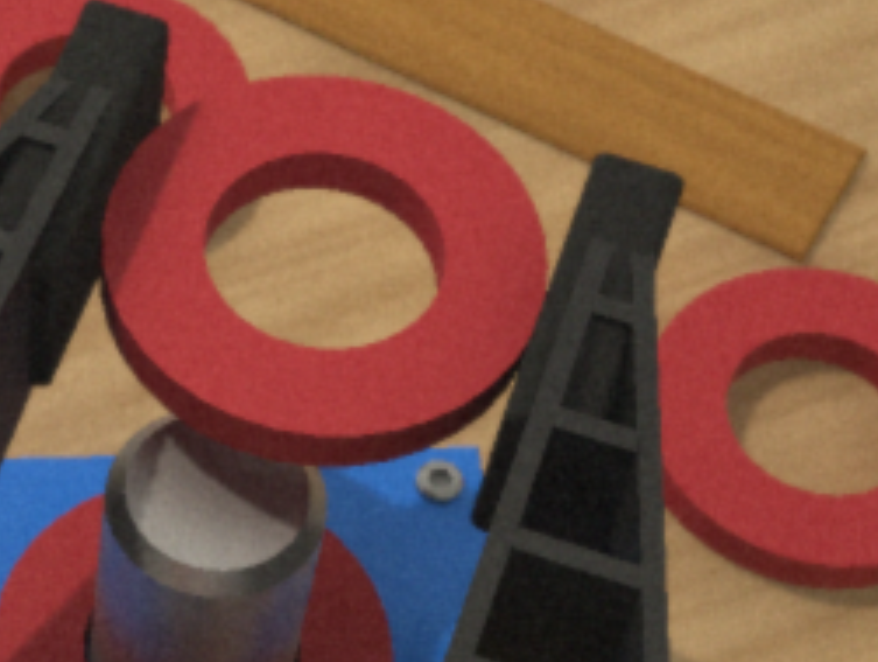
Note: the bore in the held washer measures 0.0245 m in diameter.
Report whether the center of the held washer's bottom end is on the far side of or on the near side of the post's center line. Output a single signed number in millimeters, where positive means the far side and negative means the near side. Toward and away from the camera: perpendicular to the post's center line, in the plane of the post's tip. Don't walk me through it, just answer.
+23

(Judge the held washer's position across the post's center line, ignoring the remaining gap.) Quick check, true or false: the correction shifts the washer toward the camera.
True

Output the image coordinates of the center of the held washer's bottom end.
[317, 283]

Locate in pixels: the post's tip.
[217, 490]

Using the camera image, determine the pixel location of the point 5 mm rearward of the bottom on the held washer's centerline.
[323, 254]

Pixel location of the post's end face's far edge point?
[231, 414]

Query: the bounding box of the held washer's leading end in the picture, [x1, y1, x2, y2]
[99, 112, 536, 468]

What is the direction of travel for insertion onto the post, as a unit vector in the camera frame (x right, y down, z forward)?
[-0.01, 0.46, 0.89]

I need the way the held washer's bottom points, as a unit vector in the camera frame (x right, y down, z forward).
[-0.01, 0.46, 0.89]

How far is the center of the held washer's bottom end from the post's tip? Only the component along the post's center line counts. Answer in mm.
6 mm
